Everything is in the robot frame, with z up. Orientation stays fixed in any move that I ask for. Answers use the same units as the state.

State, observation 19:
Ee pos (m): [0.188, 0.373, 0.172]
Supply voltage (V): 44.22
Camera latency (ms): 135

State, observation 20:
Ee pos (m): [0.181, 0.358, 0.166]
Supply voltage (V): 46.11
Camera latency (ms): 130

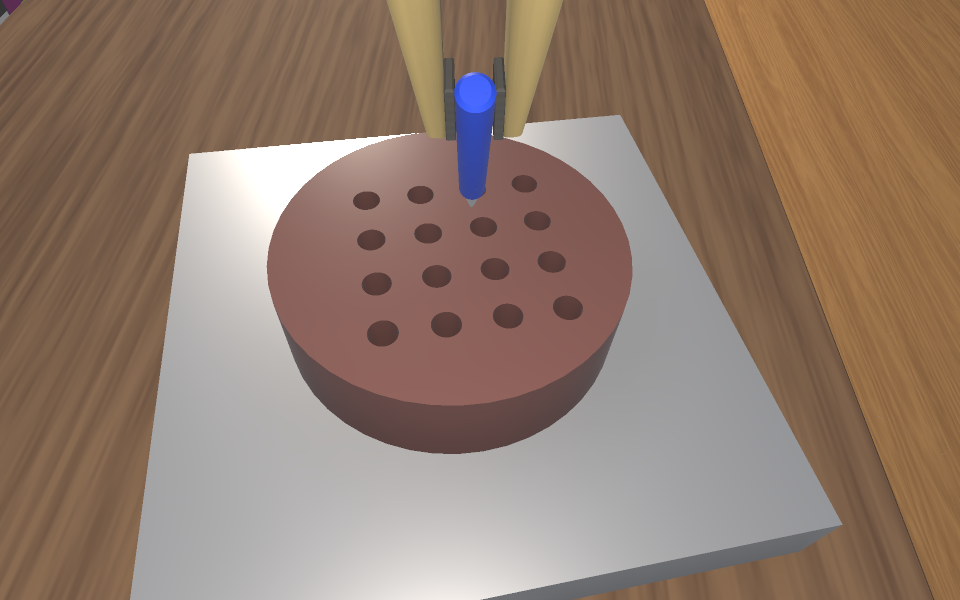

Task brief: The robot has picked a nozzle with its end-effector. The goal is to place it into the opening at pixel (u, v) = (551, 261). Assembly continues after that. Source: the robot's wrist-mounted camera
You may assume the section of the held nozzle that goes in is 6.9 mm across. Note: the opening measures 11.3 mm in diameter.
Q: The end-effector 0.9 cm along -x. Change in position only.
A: [-0.009, 0.000, 0.000]
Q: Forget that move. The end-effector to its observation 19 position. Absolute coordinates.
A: [0.188, 0.373, 0.172]
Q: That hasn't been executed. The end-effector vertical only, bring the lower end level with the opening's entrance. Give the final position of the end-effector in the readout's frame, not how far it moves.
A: [0.181, 0.358, 0.142]
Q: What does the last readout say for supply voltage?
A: 46.11 V
